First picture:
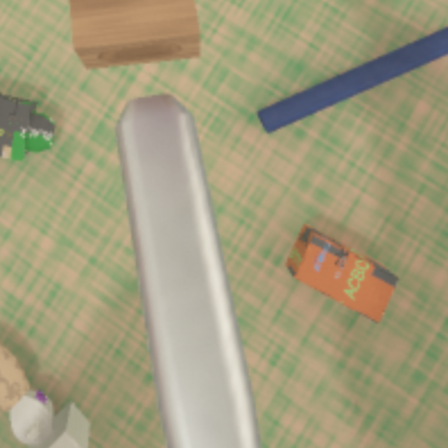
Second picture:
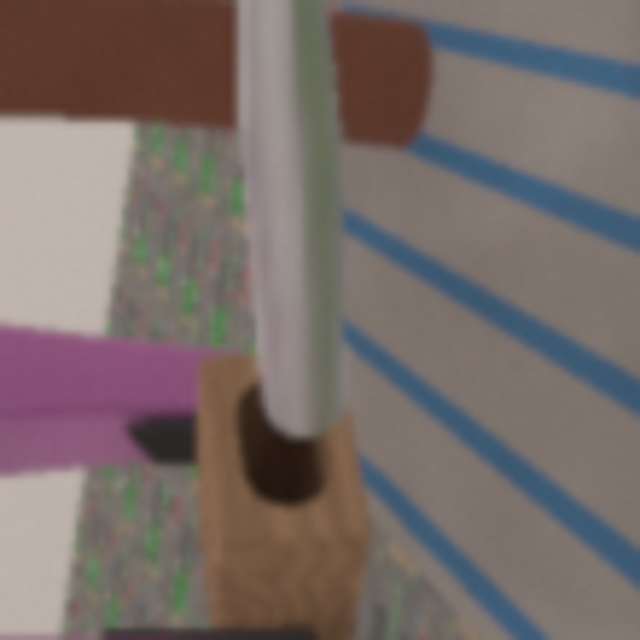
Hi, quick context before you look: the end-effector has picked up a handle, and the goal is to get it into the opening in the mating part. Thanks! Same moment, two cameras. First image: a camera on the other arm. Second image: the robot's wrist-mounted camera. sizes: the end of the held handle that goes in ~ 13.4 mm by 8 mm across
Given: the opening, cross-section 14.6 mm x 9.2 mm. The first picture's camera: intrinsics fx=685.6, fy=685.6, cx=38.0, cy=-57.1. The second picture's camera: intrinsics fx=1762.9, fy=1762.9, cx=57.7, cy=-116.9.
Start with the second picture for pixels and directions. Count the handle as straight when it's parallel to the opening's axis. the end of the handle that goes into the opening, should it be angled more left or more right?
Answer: left
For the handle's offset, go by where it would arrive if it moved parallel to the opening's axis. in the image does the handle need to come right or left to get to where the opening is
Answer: left
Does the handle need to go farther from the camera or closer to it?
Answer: Closer to the camera, by 1.0 mm.
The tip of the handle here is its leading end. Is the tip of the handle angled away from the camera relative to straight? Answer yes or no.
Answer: no
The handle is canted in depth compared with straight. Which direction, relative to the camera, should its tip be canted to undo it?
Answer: Away from the camera
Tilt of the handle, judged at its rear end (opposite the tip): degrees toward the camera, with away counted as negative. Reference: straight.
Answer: -3°
